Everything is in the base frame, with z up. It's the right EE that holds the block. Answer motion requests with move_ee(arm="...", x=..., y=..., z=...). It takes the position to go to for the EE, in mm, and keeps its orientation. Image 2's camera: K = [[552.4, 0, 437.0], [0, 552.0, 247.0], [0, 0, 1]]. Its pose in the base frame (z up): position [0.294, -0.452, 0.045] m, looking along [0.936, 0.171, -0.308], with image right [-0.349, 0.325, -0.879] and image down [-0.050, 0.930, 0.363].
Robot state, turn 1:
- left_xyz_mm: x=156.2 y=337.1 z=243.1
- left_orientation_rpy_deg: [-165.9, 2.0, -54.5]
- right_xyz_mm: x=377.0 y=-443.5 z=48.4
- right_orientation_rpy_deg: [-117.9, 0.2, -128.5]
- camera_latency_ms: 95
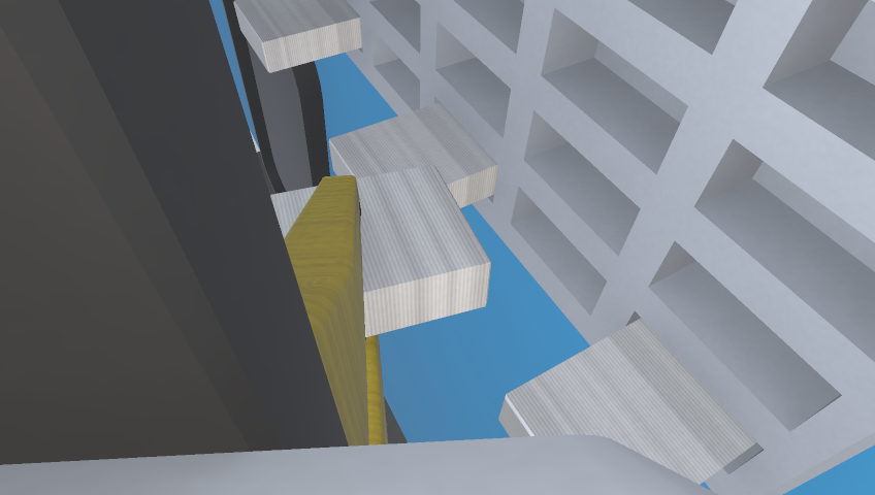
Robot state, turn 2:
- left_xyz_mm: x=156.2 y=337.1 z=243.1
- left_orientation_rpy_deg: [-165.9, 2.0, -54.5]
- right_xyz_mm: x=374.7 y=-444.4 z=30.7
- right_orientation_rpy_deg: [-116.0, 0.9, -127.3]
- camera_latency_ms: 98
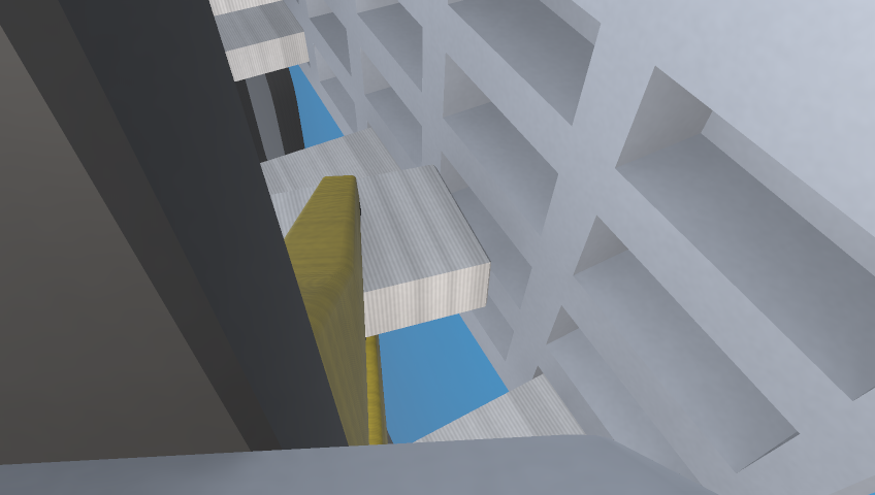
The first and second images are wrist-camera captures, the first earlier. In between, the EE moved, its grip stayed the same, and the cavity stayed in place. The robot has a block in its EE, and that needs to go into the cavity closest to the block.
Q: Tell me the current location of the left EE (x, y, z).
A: x=156.2 y=337.1 z=243.1
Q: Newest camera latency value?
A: 98 ms
